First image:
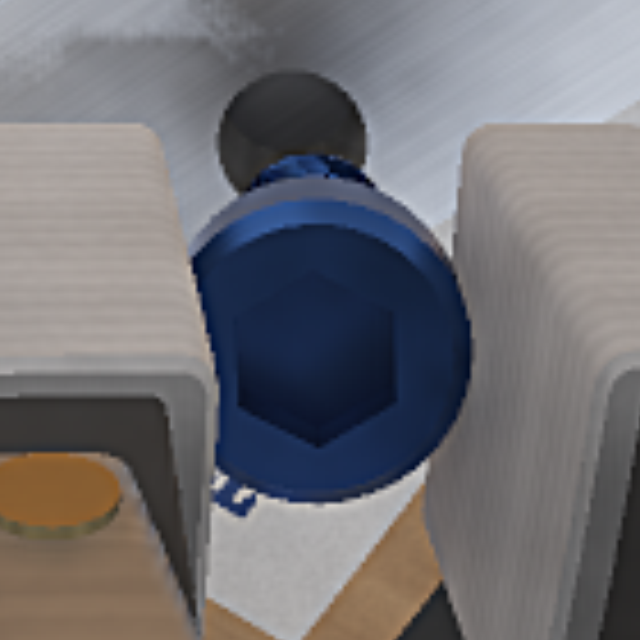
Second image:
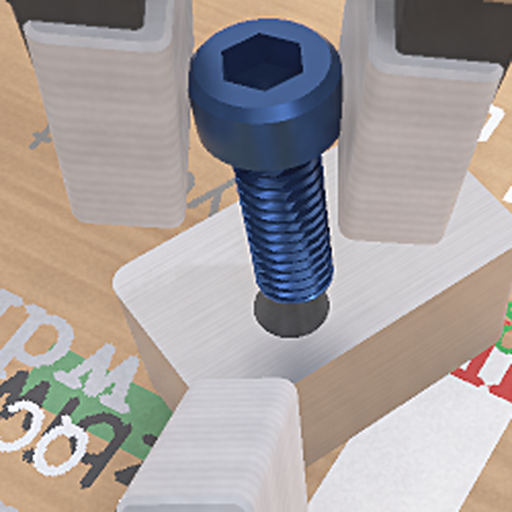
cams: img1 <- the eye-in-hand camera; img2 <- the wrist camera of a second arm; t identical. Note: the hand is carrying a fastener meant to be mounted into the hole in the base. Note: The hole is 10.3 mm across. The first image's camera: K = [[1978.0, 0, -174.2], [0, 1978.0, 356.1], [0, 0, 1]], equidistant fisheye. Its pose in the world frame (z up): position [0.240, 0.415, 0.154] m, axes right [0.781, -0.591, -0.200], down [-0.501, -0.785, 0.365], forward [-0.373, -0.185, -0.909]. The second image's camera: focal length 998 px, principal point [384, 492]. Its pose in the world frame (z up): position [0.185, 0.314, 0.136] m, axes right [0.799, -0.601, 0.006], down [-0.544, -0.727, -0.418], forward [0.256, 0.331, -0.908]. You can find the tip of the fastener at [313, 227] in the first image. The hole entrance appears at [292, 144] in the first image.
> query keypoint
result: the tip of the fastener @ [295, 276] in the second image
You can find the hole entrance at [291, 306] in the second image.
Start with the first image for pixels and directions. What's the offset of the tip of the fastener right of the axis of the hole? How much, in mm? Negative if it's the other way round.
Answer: 1

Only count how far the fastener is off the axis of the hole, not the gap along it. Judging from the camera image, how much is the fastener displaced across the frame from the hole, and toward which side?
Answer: 1 mm toward the right

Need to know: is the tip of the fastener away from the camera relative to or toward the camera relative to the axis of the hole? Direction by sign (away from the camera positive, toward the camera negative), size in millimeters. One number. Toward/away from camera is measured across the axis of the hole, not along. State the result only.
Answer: 3

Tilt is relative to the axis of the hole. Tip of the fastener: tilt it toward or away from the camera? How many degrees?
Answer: Toward, 6°

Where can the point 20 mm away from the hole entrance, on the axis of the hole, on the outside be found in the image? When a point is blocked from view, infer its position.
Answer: [300, 235]

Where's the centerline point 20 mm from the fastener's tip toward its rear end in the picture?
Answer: [315, 306]

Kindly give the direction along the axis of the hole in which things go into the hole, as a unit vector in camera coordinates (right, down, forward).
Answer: [0.20, -0.36, 0.91]

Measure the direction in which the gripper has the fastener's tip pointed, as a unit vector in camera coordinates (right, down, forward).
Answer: [0.23, -0.27, 0.93]

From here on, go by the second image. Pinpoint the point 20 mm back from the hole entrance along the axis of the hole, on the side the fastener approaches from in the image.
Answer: [278, 204]

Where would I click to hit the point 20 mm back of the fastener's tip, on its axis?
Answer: [275, 147]

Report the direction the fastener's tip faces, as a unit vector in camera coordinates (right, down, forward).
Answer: [0.03, 0.50, 0.86]

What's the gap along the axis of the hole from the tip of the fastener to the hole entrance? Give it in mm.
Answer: 10 mm

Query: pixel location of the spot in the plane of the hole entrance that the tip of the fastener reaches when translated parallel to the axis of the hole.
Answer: [300, 322]

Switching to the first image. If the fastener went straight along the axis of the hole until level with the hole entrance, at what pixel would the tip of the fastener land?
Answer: [309, 182]

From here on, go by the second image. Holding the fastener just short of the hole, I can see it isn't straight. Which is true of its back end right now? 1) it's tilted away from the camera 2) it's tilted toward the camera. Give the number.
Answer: 1

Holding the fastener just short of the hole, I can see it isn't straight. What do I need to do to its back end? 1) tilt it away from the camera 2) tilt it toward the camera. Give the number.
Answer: 2
